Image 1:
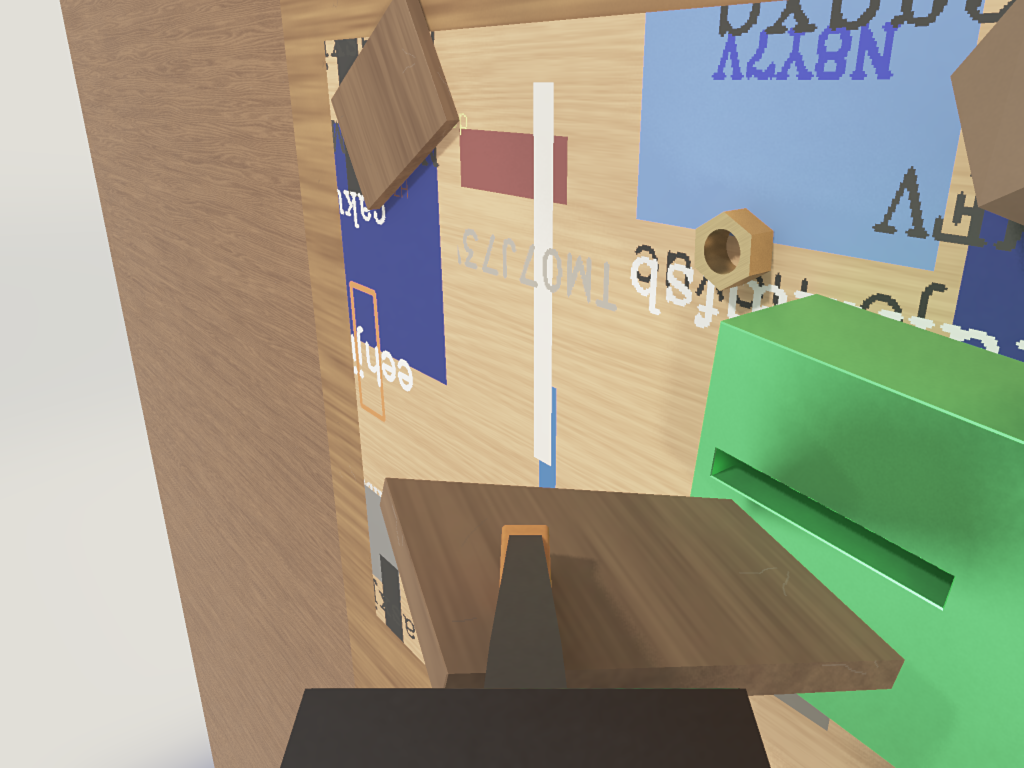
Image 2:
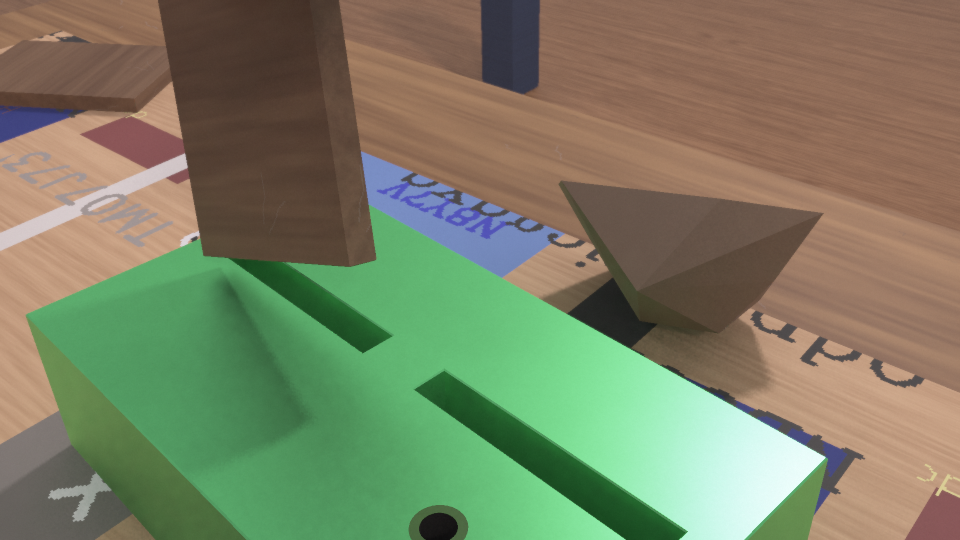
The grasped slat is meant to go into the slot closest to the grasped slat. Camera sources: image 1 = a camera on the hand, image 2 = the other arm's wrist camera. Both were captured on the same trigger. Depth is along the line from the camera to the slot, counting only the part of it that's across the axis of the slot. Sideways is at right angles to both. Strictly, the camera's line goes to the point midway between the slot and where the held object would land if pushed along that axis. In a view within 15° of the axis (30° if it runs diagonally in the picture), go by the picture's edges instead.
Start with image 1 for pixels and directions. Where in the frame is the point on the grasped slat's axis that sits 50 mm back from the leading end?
[593, 576]

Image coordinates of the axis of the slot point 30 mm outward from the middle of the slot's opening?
[734, 567]

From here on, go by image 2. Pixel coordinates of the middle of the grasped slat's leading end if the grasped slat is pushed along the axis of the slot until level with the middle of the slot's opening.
[290, 310]

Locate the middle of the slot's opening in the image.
[296, 287]

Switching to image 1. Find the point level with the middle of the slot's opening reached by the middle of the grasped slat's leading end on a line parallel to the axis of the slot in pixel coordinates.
[837, 557]

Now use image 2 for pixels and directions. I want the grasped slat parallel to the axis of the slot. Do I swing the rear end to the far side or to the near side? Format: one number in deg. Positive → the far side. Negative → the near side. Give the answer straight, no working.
-24

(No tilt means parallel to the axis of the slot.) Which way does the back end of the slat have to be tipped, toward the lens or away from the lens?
Toward the lens

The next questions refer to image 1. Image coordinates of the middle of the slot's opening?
[817, 520]

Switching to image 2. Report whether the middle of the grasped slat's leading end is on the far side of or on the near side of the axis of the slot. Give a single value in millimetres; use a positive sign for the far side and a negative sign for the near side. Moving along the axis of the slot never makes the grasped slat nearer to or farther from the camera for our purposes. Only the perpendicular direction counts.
-9

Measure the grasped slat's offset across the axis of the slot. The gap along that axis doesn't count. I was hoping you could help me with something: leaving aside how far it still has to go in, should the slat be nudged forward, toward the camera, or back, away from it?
back

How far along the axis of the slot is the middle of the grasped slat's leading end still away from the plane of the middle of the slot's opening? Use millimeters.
14 mm

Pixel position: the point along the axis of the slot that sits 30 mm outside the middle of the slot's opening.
[278, 173]

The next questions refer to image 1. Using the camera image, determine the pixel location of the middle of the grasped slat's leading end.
[800, 580]

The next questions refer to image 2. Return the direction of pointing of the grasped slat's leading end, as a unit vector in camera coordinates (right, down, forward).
[0.12, 0.98, 0.18]

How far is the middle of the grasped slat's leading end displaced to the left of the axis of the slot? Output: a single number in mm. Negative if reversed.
2

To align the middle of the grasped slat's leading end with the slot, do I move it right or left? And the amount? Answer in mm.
right, 2 mm

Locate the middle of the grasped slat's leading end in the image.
[282, 258]

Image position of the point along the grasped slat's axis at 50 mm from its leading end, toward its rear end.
[243, 22]

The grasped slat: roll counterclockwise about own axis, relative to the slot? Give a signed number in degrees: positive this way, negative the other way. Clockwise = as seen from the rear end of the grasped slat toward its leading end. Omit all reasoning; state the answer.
1

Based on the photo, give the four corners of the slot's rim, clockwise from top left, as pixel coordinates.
[212, 245], [240, 233], [392, 335], [362, 352]

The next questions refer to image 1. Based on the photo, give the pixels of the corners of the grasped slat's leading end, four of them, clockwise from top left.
[732, 499], [905, 659], [892, 688], [724, 522]

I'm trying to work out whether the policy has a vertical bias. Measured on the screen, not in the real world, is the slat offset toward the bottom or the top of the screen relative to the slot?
Bottom

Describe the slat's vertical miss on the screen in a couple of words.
Too far down
